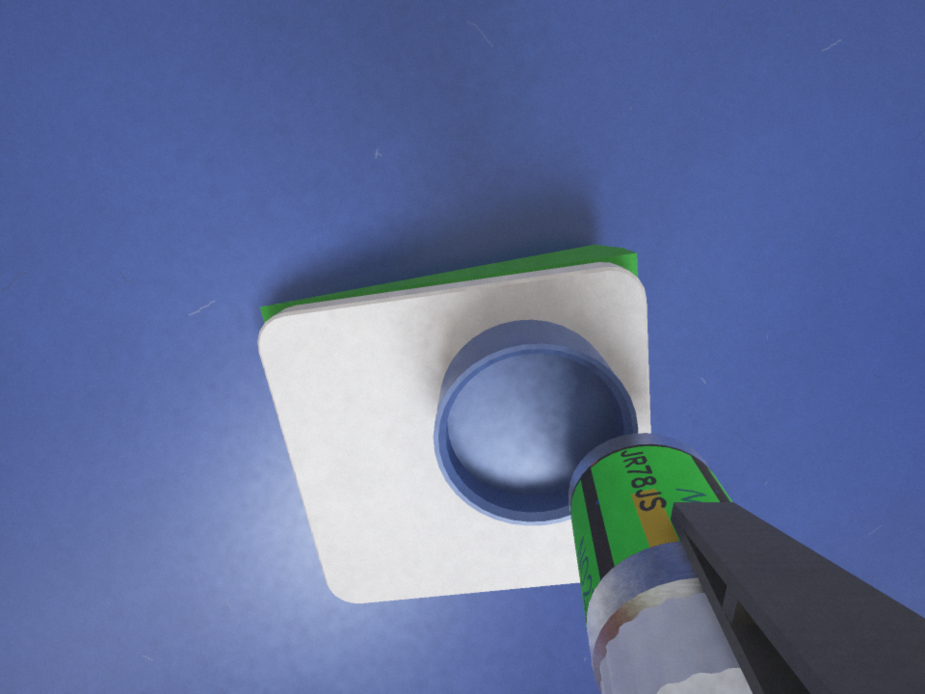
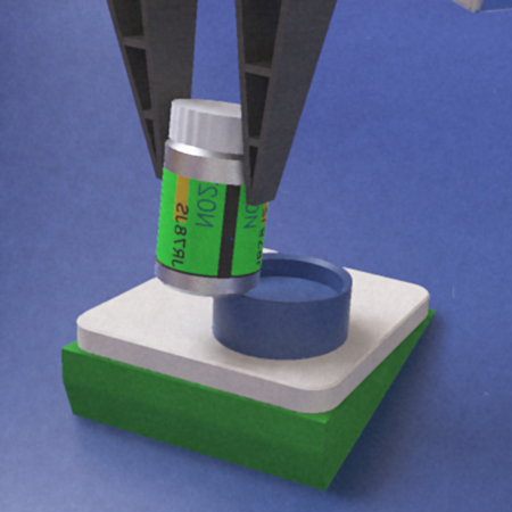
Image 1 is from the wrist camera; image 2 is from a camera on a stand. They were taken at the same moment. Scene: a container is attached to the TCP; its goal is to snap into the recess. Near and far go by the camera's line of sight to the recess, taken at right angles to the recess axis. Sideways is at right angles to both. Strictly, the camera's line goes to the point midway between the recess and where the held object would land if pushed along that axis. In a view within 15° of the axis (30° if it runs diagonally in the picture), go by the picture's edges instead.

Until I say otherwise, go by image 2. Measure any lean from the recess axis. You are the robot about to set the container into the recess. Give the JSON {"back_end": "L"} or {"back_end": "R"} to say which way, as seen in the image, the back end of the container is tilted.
{"back_end": "R"}

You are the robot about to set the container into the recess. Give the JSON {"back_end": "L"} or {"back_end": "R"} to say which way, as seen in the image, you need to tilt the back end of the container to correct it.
{"back_end": "L"}

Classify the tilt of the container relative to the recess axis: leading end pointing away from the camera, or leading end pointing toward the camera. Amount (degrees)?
toward, 4.1 degrees

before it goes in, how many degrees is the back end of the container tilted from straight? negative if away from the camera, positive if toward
-4.1°

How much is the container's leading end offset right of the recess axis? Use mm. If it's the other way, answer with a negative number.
-27.5

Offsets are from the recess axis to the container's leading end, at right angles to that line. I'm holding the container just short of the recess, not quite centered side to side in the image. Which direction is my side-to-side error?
Leftward.

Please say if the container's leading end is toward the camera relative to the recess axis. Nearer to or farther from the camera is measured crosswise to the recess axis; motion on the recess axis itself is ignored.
yes

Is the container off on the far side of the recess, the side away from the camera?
No
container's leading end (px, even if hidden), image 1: (638, 491)
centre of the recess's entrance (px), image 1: (534, 440)
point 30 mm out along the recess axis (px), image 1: (552, 516)
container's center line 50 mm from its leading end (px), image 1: (708, 674)
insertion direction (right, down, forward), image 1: [0.03, -0.31, 0.95]
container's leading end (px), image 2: (207, 282)
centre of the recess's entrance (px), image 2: (284, 276)
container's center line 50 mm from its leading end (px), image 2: (221, 145)
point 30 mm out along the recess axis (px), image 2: (288, 201)
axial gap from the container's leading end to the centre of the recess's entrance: 1.7 mm
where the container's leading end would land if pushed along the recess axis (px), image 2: (207, 286)
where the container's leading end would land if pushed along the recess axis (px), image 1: (636, 488)
